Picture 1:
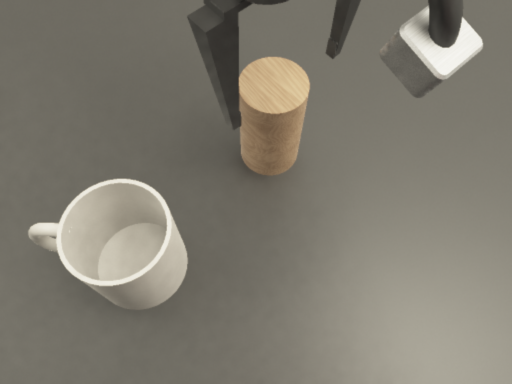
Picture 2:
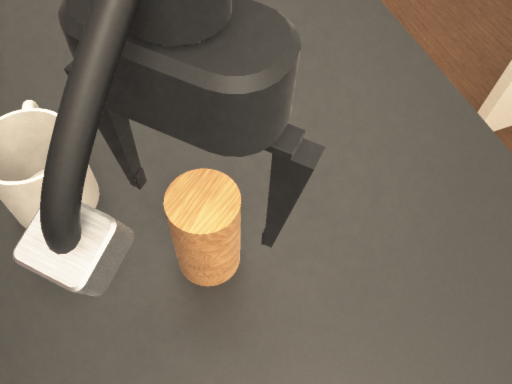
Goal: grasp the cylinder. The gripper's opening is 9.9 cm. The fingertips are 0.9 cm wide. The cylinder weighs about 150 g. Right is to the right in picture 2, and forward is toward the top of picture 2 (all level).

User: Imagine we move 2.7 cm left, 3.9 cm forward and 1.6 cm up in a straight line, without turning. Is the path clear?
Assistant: Yes
